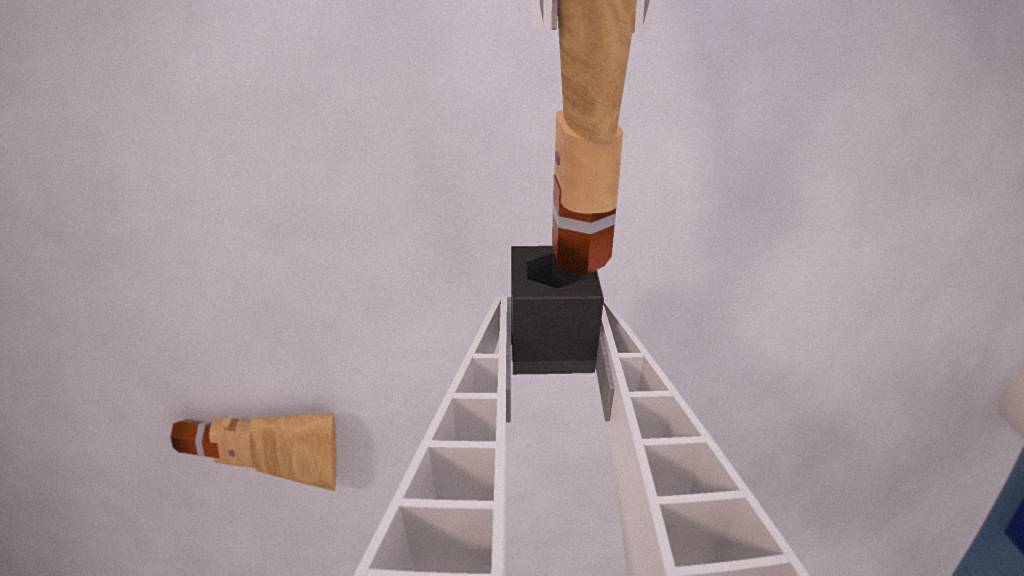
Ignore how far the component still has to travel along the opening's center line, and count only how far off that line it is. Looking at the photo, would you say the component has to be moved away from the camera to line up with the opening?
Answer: No
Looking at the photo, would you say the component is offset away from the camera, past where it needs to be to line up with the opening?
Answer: Yes
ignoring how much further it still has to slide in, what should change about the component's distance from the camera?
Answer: make it closer
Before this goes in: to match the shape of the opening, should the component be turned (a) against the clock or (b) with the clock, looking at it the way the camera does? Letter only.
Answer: b
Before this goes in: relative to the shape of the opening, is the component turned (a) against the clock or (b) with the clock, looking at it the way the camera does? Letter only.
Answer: a
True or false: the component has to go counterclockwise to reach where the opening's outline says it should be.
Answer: False.
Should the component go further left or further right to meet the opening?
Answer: left
